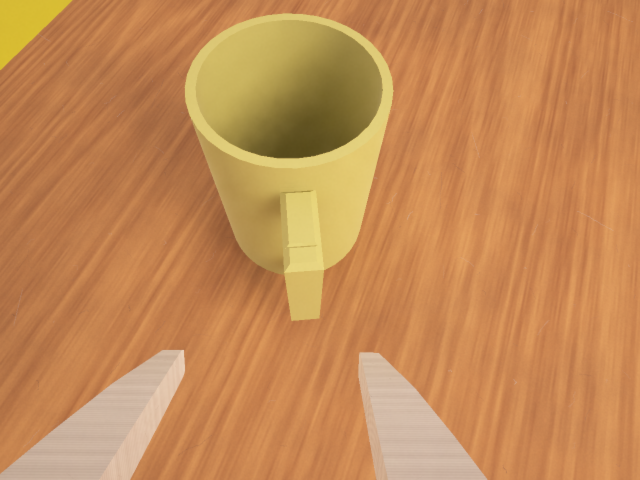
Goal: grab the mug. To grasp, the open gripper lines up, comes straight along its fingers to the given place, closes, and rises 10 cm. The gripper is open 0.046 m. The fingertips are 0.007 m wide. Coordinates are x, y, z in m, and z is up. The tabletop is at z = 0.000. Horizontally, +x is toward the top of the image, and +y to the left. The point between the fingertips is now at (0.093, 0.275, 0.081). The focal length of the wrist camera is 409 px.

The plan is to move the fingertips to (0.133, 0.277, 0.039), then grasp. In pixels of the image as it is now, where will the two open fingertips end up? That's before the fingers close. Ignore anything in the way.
(222, 273) and (338, 275)

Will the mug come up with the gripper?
Yes.
